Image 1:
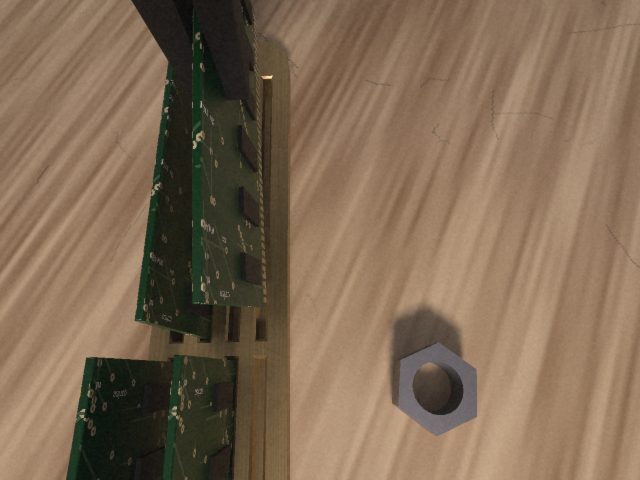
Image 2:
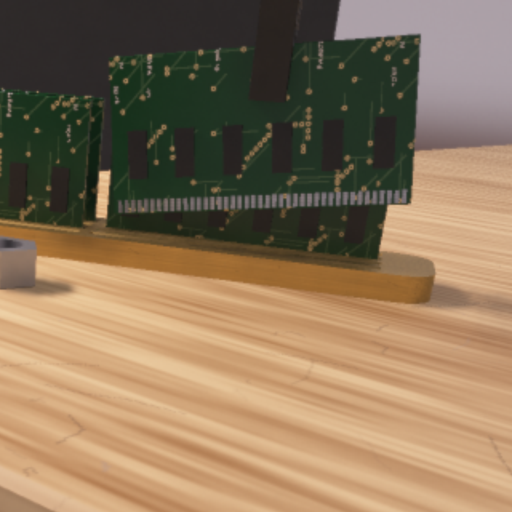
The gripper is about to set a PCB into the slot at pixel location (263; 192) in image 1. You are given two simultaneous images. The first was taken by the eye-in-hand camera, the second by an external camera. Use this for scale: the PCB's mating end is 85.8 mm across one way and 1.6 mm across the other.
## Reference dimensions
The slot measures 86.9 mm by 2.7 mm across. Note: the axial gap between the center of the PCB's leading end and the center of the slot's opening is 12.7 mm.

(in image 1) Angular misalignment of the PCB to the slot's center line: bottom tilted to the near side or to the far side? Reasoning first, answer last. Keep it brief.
Bottom at (258, 151)
30 mm back along its center line: (224, 91)
If it were straight, that would be at (233, 73)
The difference has a component of 13.5 px to the near side
At about 3.94 px/mm, that's 13.5 / 3.94 = 3.4 mm
Its top leans asin(3.4 / 30) = 7° that way, so its bottom points to the far side
Answer: Far side
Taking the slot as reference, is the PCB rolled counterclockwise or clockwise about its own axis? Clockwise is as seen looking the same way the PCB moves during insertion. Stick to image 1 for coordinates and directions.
Counterclockwise
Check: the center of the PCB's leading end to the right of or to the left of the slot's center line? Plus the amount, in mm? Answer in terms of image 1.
Right, 2.3 mm
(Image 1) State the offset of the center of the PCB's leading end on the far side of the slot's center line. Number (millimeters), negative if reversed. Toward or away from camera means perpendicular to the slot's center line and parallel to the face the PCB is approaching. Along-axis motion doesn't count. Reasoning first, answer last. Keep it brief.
Image 1: bottom at (258, 151), slot at (263, 192)
Image 2: bottom at (257, 209), slot at (230, 249)
Let g be the gap along the axis, d the offset away from image 1's camera, and s the offset to the right in image 1
s ≈ 2.3 mm
In image 1 it looks 11.1 mm out along the axis: 0.46 g + 0.89 d - 0.02 s = 11.1
In image 2 it looks 12.3 mm out along the axis: 0.98 g + 0.03 d - 0.17 s = 12.3
Solving: g = 12.8 mm, d = 5.9 mm
Answer: +5.9
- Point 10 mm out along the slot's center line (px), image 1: (258, 176)
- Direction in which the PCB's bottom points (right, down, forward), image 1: [0.08, 0.19, 0.98]
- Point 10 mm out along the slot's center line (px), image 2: (234, 215)
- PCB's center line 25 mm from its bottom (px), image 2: (258, 119)
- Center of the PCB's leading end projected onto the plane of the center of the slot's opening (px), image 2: (251, 252)
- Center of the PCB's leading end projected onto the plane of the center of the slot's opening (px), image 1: (265, 173)
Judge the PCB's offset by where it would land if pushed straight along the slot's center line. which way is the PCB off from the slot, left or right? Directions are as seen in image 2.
right
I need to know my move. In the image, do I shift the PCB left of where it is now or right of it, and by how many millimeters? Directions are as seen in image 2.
Left of it, 6.3 mm
